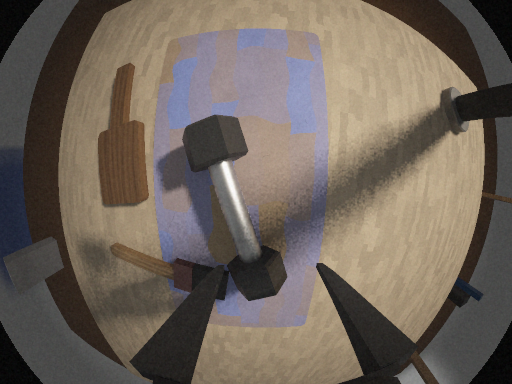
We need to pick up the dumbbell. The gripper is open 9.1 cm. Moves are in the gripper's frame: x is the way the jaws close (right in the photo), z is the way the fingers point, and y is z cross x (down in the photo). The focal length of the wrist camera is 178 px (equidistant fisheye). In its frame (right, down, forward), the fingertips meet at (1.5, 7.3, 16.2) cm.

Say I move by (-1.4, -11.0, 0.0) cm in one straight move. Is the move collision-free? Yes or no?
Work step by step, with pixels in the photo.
Path of the gripper's tip: (271, 267) to (255, 150)
Height above the table: 4.1 cm to 4.1 cm
After 9.3 cm, a finger hits the dumbbell at (198, 169).
Answer: No

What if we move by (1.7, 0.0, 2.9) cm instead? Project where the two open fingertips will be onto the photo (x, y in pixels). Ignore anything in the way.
(243, 254) and (322, 251)

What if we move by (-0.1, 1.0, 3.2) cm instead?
(229, 260) and (307, 258)

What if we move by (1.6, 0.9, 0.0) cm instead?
(240, 274) and (329, 270)

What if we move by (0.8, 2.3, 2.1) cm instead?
(236, 274) and (314, 272)
